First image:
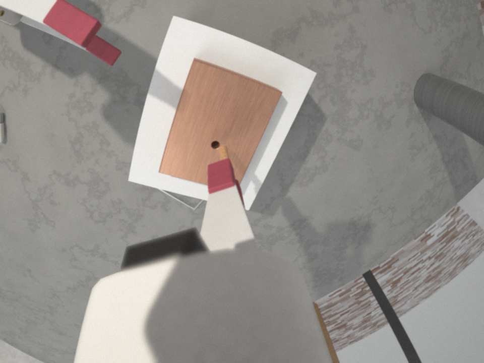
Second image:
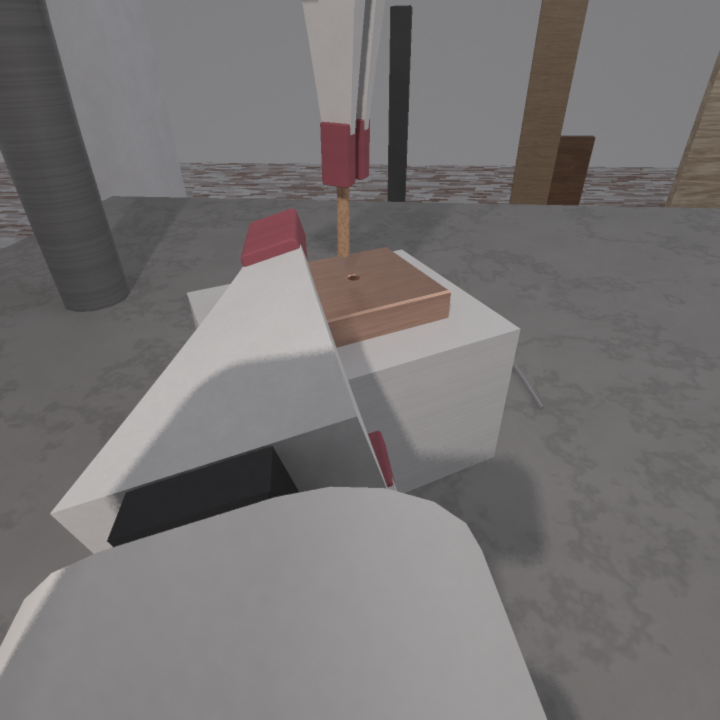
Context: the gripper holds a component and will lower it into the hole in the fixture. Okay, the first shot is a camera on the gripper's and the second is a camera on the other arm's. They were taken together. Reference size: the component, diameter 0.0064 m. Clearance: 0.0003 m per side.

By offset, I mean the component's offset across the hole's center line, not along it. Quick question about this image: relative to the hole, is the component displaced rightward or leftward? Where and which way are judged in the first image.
It's displaced rightward.

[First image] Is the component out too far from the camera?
No

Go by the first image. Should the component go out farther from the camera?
Yes
